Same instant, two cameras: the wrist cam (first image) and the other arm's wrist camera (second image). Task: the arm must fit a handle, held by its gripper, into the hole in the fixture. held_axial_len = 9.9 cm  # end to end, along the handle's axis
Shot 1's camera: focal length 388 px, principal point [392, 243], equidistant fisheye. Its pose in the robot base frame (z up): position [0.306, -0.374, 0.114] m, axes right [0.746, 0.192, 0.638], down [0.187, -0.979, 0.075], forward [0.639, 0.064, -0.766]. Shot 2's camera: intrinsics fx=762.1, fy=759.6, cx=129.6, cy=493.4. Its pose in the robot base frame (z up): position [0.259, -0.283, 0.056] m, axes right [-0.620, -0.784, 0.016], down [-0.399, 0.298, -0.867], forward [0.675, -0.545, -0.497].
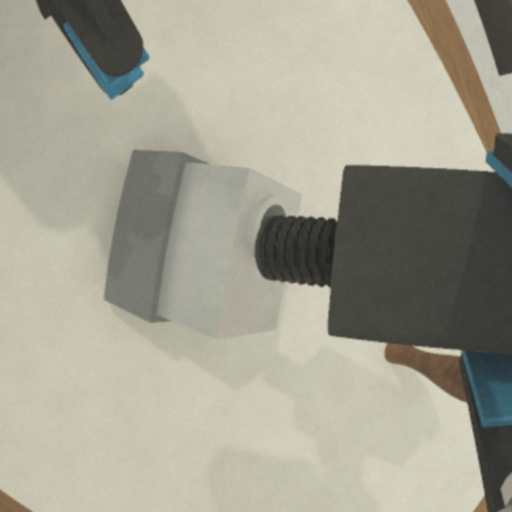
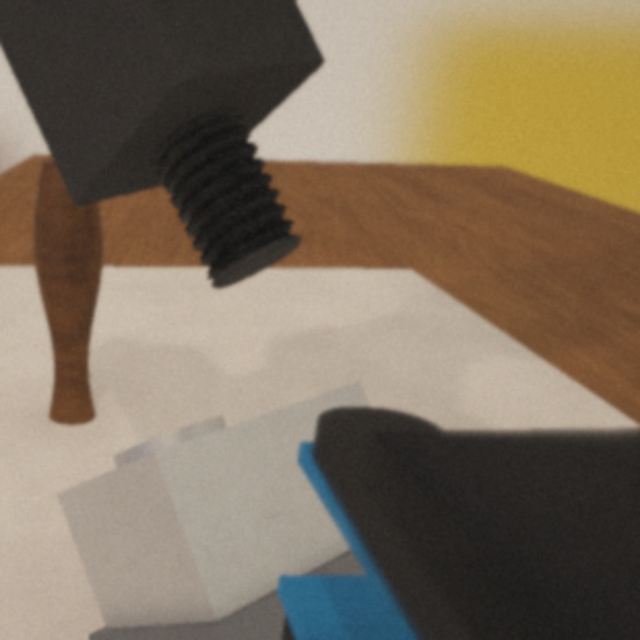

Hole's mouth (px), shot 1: [273, 229]
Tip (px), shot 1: [271, 247]
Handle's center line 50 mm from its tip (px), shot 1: [489, 264]
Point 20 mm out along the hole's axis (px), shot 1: [327, 239]
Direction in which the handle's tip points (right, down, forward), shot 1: [-0.97, -0.07, 0.22]
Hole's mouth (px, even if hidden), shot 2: [167, 436]
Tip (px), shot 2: [257, 266]
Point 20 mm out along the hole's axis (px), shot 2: [129, 336]
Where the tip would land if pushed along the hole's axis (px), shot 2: [299, 380]
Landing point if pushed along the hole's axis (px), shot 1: [211, 234]
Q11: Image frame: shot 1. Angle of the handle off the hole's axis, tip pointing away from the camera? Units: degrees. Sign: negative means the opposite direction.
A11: -1
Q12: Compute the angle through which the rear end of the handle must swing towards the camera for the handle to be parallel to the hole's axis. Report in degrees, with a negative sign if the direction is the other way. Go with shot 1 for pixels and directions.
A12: 1
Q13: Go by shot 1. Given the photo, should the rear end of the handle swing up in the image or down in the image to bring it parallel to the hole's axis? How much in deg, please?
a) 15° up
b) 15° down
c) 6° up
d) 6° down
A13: d
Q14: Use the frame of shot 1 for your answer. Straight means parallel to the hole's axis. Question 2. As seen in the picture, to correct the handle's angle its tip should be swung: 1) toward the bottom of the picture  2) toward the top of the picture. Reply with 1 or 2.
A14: 2
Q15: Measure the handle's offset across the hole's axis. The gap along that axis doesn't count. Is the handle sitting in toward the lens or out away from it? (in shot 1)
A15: in
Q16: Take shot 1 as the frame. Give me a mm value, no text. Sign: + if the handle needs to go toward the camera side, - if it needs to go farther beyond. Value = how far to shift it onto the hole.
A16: -30
